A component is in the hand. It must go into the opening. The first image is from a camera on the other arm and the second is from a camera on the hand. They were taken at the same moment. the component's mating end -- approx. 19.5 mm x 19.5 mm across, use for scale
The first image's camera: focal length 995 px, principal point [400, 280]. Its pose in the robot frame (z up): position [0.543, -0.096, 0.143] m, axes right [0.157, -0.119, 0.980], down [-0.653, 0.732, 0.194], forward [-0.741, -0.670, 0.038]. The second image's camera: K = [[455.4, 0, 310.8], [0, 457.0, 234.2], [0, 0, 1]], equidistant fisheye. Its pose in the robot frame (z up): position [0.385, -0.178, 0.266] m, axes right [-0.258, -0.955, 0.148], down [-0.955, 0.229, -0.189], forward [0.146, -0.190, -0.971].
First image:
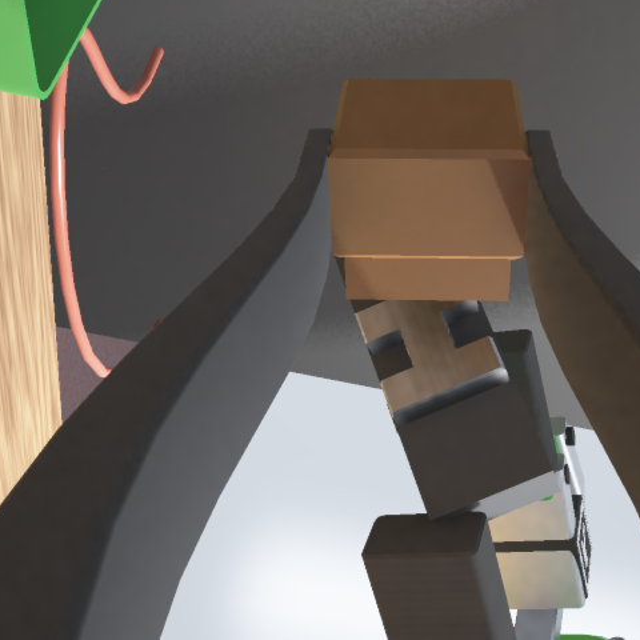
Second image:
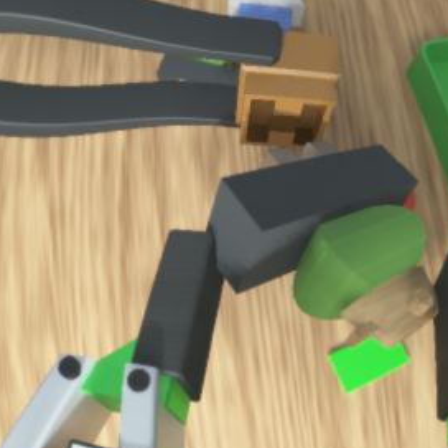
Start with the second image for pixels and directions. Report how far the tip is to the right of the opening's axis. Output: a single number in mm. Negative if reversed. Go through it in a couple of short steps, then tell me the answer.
Tip at [284, 172], opening at [284, 124]
Gap along the axis ≈ 15.3 mm
Pushed straight in, it lands at [284, 123]
Its miss has a component of 0.4 px to the left
Scale that way ≈ 3.67 px/mm
Offset = 0.4 / 3.67 = 0.1 mm
Answer: -0.1

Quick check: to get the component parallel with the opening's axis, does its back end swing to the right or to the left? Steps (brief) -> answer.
Tip at [284, 172]
50 mm back along its center line: [414, 324]
If it were straight, that would be at [287, 373]
The difference has a component of 127.1 px to the right
At about 4.53 px/mm, that's 127.1 / 4.53 = 28.1 mm
Its back end leans asin(28.1 / 50) = 34° that way, so its tip points to the left
Answer: Left

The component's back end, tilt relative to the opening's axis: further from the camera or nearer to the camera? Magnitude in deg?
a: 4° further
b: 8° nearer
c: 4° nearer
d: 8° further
b

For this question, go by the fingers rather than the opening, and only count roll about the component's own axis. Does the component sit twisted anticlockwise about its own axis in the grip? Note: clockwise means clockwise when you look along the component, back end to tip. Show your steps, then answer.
Across its tip, its midline runs from [273, 198] to [296, 144]
Square in the fingers, that would run from [286, 192] to [282, 149]
So it's rolled about 26° clockwise
Answer: No

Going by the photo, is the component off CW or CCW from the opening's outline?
It's off 17° CW.

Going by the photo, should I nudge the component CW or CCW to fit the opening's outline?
Nudge it 17° CCW.
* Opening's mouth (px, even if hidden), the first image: [427, 257]
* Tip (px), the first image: [427, 339]
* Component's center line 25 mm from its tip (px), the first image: [453, 386]
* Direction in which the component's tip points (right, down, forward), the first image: [-0.22, -0.40, -0.89]
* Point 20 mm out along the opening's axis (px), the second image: [284, 188]
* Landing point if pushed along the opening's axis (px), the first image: [427, 258]

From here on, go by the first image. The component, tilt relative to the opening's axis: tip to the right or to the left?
Left

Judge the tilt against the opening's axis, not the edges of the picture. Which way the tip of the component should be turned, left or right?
It should be turned to the right.
